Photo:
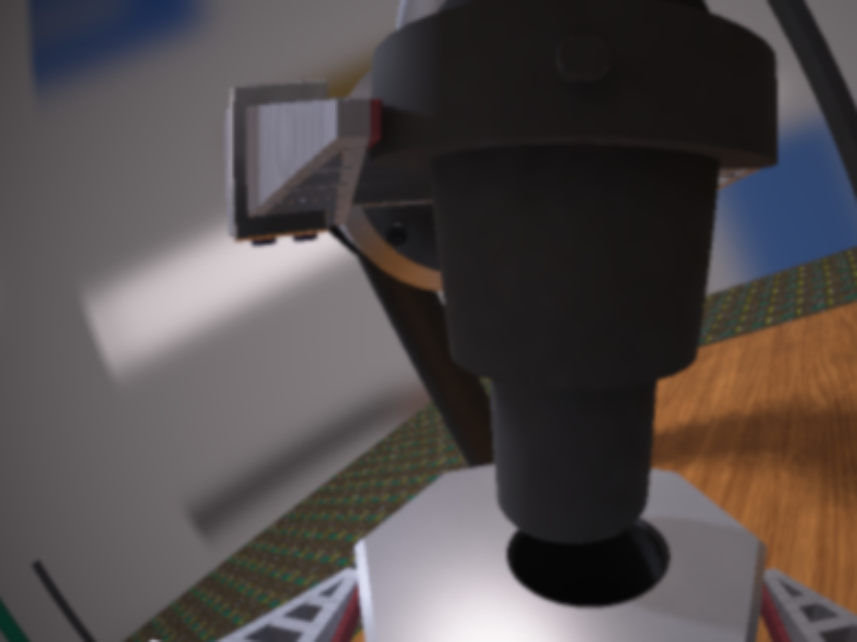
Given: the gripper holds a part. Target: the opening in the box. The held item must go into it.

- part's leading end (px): x=572, y=499
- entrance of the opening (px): x=588, y=550
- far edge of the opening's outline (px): x=588, y=508
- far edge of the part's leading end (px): x=574, y=464
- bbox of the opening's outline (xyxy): [512, 508, 664, 603]
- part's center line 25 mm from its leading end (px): x=573, y=356
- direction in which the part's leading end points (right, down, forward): [0.00, 0.96, 0.27]
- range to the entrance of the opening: 8.6 cm
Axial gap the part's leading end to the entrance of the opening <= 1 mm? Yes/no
no
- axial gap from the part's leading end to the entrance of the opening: 7.3 mm
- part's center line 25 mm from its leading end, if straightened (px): x=573, y=356
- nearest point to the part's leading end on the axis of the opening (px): x=589, y=515
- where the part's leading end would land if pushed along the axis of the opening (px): x=572, y=533
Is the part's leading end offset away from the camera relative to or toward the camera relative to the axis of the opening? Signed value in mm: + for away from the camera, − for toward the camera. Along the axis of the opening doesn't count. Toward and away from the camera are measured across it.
4.6
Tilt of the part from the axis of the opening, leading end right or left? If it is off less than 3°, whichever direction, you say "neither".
neither
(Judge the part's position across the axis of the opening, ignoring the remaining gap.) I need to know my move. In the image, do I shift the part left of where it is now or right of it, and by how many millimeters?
Right of it, 2.8 mm
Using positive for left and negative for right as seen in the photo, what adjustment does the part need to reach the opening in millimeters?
-2.8 mm
